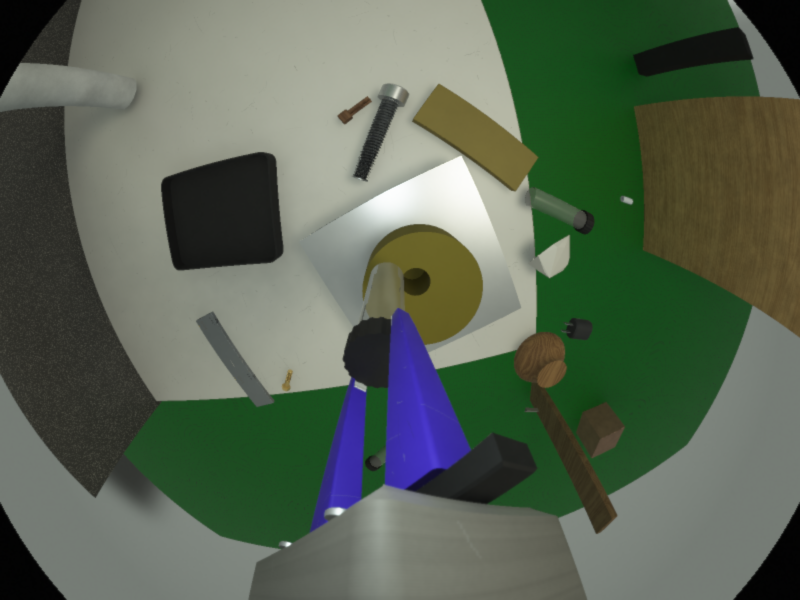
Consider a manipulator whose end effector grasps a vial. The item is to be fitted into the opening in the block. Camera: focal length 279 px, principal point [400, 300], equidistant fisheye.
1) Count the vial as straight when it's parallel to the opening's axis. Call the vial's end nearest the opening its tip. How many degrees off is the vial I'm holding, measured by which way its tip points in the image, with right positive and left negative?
2°
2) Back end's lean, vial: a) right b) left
b
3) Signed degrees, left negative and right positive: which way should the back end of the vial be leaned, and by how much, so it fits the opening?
+2°
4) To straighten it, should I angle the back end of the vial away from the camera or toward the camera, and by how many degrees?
Toward the camera, 2 degrees
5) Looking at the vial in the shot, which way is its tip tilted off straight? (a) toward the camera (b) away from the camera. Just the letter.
a
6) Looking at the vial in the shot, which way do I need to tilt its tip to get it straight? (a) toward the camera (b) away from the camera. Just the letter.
b
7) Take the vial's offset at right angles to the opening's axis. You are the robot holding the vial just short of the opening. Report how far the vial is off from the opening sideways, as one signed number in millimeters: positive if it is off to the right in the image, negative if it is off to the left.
-22.1 mm
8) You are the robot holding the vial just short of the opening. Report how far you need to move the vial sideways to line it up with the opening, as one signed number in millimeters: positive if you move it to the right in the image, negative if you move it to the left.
+22.1 mm
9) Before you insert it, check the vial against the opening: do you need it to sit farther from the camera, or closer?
Farther
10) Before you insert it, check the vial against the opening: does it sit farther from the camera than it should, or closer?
Closer
